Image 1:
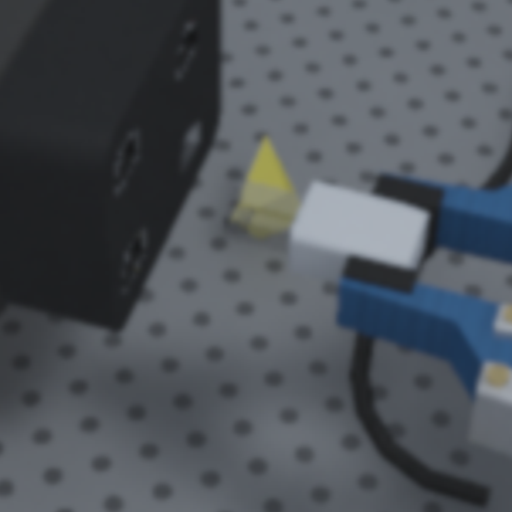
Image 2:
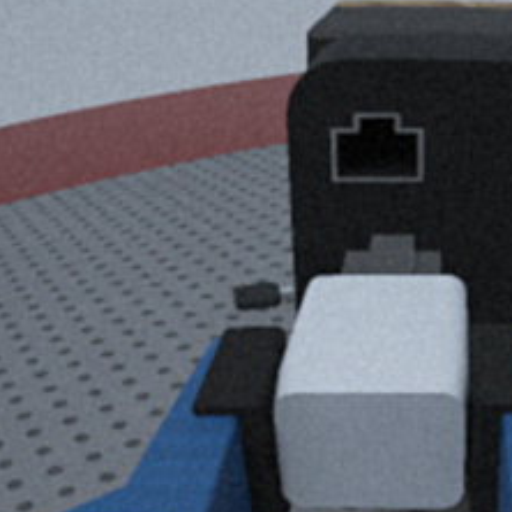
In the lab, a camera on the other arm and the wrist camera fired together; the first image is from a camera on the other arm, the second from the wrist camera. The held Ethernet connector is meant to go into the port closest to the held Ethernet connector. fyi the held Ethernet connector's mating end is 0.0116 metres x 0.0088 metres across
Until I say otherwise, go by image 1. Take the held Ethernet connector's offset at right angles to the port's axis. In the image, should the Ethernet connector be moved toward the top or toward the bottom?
Top
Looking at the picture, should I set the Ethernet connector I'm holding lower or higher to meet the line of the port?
higher
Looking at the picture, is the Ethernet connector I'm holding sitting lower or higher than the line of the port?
lower
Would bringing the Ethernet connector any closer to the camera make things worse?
No
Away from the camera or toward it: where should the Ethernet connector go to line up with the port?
Toward it
